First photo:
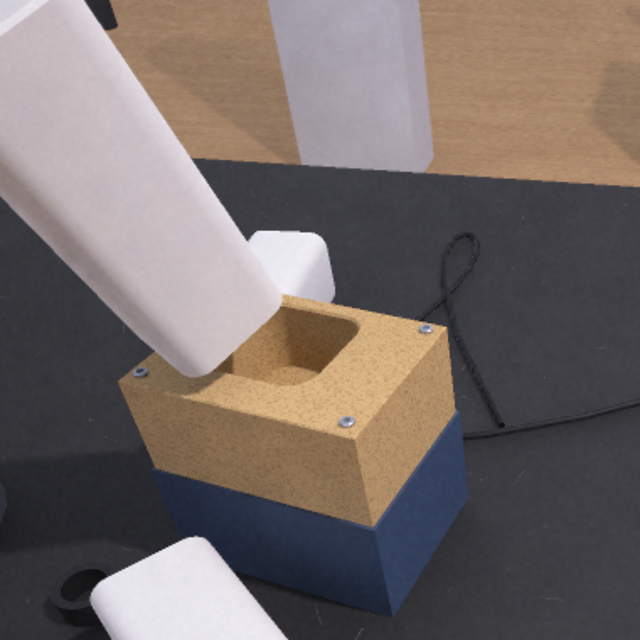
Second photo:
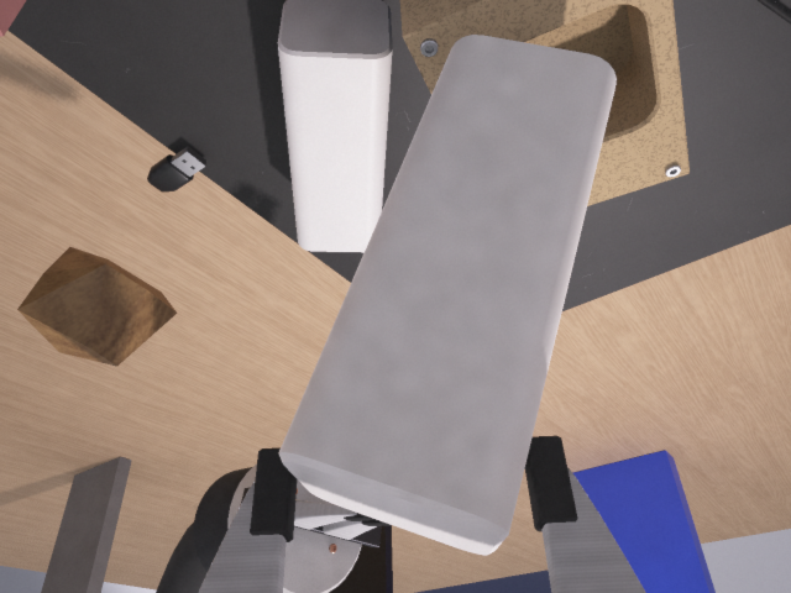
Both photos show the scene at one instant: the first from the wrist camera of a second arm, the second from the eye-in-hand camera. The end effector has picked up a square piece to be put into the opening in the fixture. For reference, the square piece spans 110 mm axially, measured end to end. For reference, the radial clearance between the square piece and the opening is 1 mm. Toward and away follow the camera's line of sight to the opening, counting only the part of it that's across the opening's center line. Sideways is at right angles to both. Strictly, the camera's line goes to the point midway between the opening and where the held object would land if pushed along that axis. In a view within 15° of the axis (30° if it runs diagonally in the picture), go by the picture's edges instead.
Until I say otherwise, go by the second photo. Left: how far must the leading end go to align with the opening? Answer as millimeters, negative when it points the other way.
-14.2
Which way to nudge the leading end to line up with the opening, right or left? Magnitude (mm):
Right, 14.2 mm
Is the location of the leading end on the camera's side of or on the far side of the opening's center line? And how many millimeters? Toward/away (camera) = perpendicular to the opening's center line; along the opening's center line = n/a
Camera's side, 14.8 mm
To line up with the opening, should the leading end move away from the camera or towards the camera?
Away
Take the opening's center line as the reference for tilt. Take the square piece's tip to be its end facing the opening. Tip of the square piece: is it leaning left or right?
Right.
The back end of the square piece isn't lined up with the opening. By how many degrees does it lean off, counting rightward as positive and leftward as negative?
-22°
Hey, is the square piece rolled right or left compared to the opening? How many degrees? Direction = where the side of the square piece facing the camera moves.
Right, 23°
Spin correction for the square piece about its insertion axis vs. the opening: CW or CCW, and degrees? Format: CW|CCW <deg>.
CCW 23
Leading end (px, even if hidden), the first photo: (208, 313)
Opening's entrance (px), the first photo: (281, 341)
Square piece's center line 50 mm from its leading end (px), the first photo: (117, 202)
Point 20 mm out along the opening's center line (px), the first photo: (268, 290)
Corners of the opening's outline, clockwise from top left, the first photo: (190, 362), (263, 299), (366, 321), (301, 388)
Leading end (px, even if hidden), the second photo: (524, 106)
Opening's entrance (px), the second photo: (575, 92)
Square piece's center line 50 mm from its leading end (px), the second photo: (475, 257)
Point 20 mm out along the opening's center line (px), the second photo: (590, 136)
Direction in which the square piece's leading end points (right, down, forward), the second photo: [0.32, -0.84, 0.43]
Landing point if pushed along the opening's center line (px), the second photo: (515, 71)
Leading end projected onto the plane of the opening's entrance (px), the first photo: (221, 354)
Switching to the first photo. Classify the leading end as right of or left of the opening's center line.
Left
